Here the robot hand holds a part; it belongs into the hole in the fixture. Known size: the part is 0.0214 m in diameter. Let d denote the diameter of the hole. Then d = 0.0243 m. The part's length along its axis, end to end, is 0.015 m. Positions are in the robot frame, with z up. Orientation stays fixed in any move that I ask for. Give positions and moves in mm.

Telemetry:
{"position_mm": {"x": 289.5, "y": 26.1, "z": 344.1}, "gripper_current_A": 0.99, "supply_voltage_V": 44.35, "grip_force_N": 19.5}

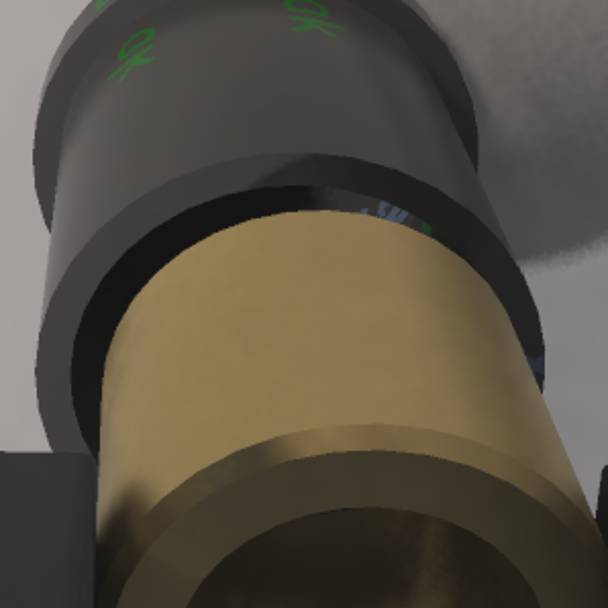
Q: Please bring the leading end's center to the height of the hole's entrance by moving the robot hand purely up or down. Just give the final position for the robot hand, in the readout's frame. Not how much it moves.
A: {"x": 289.5, "y": 26.1, "z": 338.7}
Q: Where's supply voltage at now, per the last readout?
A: 44.35 V
